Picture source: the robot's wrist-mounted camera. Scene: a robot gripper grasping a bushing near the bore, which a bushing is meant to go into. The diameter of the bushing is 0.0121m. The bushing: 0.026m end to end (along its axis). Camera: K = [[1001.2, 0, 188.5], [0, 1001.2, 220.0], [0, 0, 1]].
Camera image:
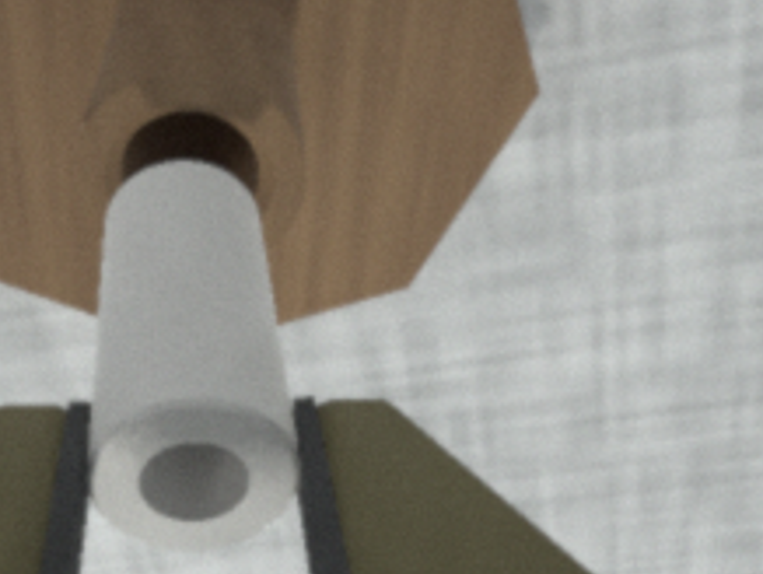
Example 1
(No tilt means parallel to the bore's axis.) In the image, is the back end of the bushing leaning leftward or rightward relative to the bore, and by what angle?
Rightward, 4.4°
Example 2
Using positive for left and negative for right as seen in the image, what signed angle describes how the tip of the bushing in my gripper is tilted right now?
4.4°
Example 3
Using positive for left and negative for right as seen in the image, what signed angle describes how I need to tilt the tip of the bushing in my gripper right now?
-4.4°
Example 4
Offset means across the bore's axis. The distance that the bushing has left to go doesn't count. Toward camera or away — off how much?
1 mm toward the camera.
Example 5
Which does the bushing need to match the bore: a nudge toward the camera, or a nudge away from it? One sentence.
It needs a nudge away from the camera.
